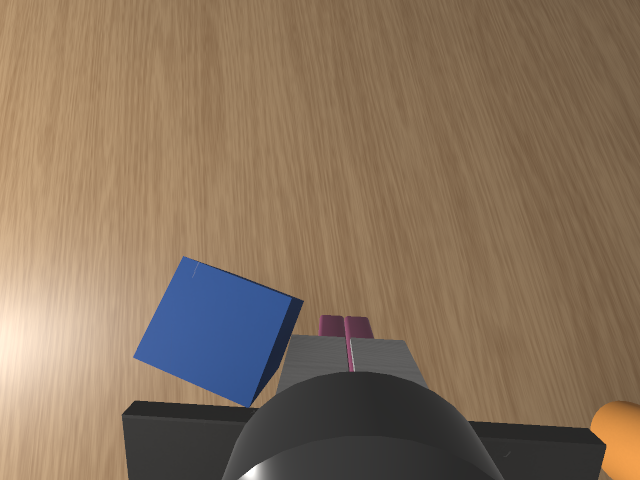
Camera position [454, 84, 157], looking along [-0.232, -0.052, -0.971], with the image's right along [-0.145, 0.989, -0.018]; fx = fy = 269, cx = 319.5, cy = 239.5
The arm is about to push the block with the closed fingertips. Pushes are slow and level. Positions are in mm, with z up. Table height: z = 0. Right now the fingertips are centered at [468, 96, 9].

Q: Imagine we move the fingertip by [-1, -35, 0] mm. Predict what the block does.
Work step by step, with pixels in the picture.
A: The push goes from [342, 335] to [277, 323].
In the picture, it goes mostly left.
The center of mass is at [239, 322]. Projected to the push's height, it's at [251, 319].
The push's line passes through the center of mass.
Pushing left, through the center of mass, slides it with almost no turn.
Answer: It slides along with almost no turn.
